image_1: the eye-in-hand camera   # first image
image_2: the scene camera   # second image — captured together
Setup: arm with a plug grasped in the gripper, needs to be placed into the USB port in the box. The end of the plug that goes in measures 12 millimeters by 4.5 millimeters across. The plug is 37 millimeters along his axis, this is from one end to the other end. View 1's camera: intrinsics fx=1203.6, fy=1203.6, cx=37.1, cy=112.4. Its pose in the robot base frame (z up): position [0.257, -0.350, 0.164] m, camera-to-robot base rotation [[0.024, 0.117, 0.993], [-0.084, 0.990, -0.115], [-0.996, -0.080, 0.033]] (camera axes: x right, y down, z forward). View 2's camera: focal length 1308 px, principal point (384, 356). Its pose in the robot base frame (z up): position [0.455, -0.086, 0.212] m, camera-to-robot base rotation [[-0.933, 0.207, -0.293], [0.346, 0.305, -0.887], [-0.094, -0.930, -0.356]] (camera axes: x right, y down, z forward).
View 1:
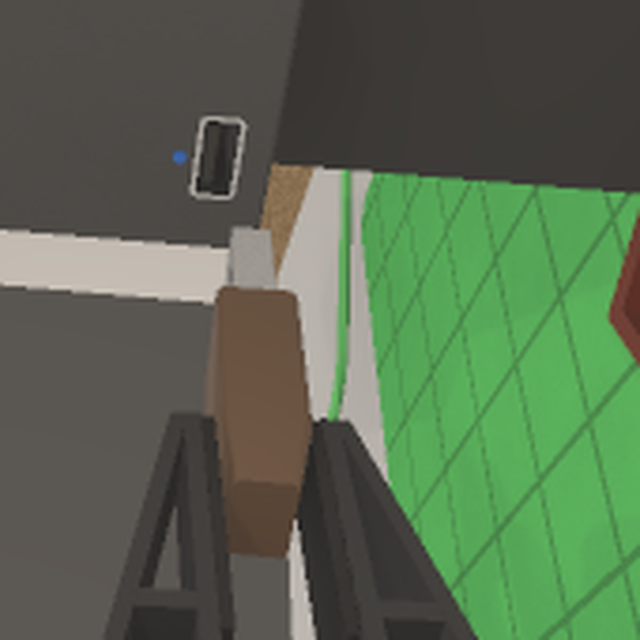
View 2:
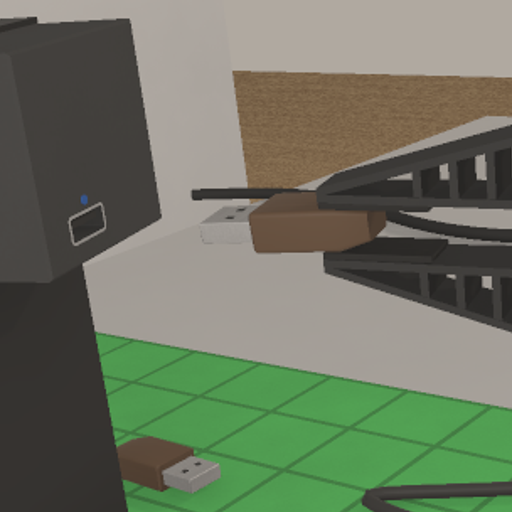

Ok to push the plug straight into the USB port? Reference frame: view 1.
No. Move the plug 2 mm to the left and 4 mm away from the viewer. Then push it straight in.
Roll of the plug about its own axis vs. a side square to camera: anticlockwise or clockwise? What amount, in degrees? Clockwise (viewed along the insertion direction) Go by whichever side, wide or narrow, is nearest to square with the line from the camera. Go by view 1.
9 degrees clockwise
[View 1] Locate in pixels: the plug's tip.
(245, 267)
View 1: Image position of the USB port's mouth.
(217, 158)
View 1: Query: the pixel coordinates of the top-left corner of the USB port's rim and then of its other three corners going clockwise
(205, 120), (242, 123), (229, 196), (194, 193)
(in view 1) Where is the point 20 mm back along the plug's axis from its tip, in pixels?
(253, 389)
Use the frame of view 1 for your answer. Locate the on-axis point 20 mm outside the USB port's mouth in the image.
(226, 250)
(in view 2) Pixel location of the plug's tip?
(213, 224)
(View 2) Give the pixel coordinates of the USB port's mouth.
(87, 223)
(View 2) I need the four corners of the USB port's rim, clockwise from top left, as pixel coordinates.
(69, 220), (101, 204), (105, 227), (74, 243)
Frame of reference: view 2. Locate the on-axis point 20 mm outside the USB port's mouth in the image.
(170, 224)
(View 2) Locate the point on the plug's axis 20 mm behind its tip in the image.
(300, 221)
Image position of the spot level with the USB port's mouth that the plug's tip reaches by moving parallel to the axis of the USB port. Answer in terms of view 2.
(98, 224)
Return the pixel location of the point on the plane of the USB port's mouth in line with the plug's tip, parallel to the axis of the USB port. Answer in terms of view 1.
(231, 136)
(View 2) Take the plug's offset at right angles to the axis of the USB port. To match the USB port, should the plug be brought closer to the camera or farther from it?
Closer
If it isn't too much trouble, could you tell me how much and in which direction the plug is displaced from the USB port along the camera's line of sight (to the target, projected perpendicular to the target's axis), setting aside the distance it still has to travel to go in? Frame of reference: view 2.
4 mm away from the camera
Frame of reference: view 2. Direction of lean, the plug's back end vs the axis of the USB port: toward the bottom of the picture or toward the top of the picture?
up
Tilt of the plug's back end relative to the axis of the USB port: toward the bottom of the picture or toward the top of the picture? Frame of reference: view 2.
up
